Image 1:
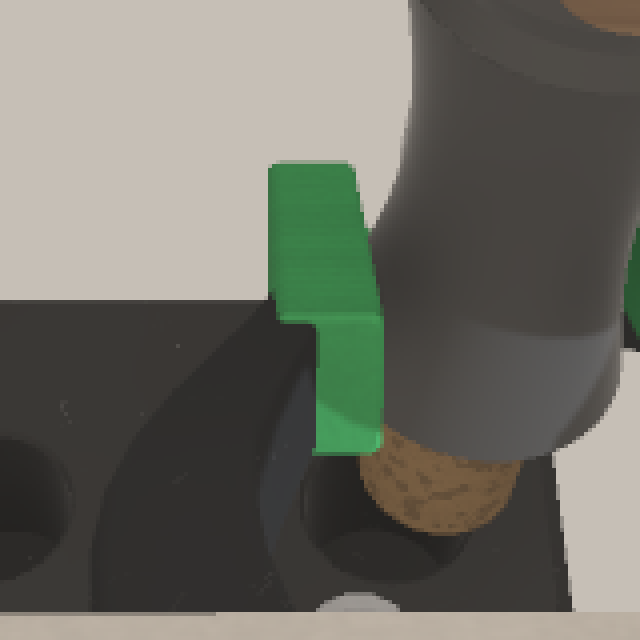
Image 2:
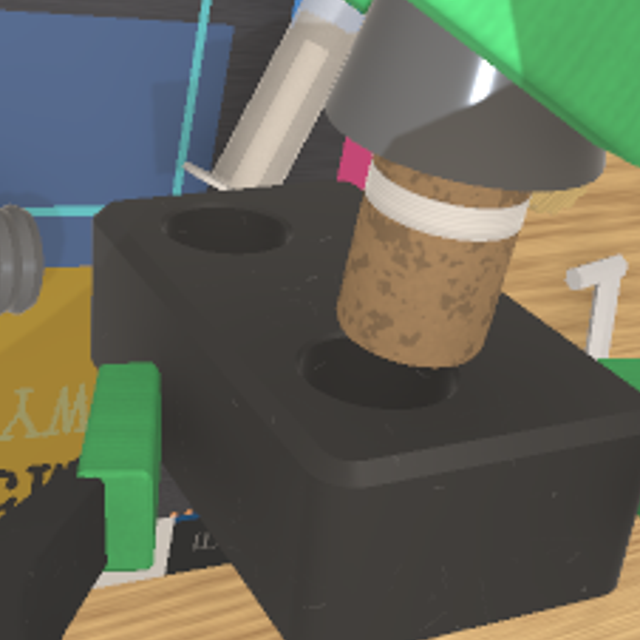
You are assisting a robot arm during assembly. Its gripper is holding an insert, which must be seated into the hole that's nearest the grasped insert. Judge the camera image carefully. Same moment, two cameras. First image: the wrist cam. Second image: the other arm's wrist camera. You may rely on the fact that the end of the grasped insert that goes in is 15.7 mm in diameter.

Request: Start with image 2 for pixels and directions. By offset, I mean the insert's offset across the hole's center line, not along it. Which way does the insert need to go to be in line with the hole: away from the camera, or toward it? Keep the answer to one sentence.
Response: It needs to go away from the camera.
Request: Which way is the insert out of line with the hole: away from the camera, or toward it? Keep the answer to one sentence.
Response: It is out of line toward the camera.
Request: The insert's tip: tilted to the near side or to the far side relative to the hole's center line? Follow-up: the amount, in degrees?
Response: 2 deg to the far side
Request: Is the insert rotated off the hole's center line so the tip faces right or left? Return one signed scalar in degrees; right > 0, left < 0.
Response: -6
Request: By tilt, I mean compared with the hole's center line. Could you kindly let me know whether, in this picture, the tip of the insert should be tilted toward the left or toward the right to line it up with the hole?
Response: The tip should be tilted toward the right.
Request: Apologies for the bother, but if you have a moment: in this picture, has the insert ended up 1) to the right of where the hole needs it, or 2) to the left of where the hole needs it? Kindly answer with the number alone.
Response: 1
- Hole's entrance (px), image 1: [386, 504]
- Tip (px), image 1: [434, 469]
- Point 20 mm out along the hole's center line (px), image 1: [399, 403]
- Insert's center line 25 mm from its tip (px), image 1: [480, 317]
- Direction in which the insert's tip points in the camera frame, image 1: [-0.07, 0.66, 0.75]
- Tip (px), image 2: [408, 329]
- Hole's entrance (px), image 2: [377, 367]
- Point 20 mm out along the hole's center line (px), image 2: [402, 195]
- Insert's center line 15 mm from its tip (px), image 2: [444, 198]
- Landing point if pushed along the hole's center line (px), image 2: [399, 386]
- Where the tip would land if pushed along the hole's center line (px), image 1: [429, 502]
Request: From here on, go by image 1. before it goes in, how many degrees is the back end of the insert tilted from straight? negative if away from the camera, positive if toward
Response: -5°
